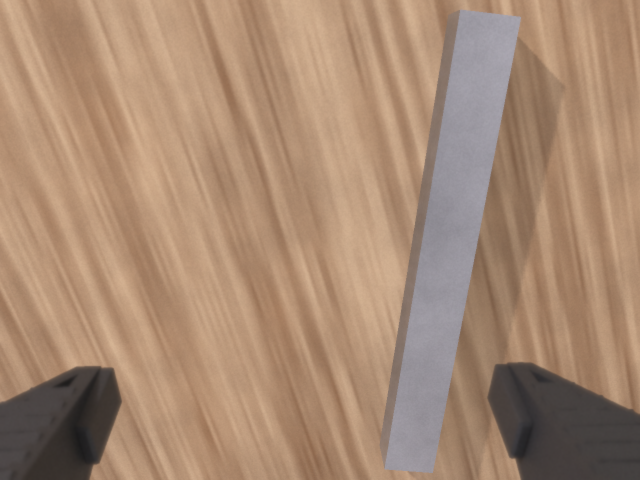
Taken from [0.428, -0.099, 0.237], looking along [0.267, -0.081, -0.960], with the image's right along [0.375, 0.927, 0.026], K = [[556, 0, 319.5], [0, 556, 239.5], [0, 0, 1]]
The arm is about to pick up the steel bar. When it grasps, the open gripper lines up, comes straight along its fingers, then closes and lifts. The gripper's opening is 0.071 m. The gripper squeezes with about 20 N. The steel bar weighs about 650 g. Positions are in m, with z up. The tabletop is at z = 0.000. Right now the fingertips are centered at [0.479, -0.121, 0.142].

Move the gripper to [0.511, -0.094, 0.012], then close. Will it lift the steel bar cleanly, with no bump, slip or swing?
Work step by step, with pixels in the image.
Open fingertips: [309, 262] and [474, 262]
Their height above the table: 0.012 m
Way in: clear.
The fingers overlap it by 0.008 m from their tips.
Width at the pads: 0.022 m
Once gripped, the pads press on it head-on.
Weight: about 650 g
Center of mass: [439, 262]
The pads can hold that.
Answer: Yes.
